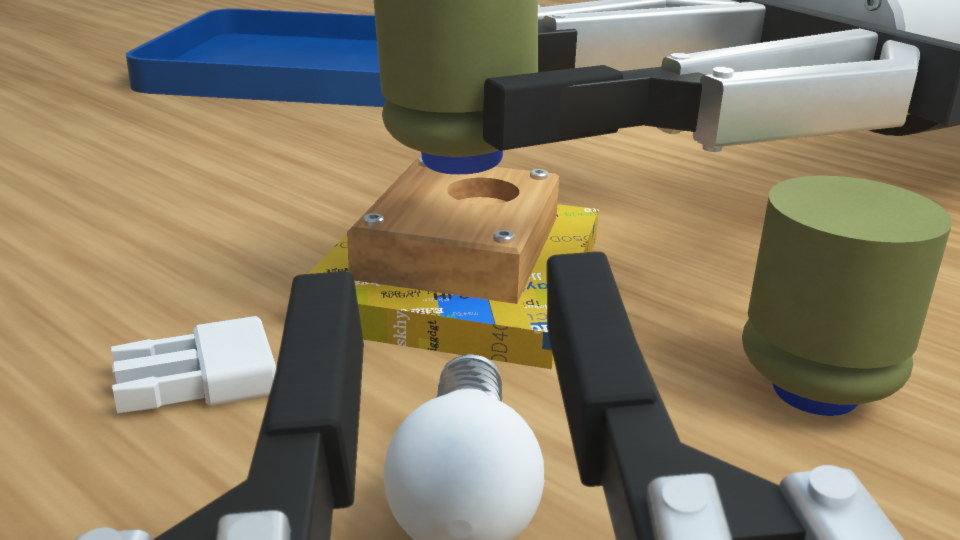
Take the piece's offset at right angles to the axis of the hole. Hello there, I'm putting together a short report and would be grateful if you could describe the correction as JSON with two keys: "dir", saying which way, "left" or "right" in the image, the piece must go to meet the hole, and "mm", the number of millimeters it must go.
{"dir": "right", "mm": 6}
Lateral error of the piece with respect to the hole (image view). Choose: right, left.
Left
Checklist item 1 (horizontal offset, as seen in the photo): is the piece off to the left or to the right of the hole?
Left
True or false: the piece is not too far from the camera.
True
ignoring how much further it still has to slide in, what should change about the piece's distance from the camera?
make it farther
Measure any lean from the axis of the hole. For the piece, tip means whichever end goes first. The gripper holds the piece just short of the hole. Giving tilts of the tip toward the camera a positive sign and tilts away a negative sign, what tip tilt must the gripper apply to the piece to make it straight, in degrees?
+3°
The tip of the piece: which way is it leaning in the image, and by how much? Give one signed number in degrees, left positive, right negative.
-3°
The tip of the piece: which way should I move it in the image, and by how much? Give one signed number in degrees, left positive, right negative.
3°
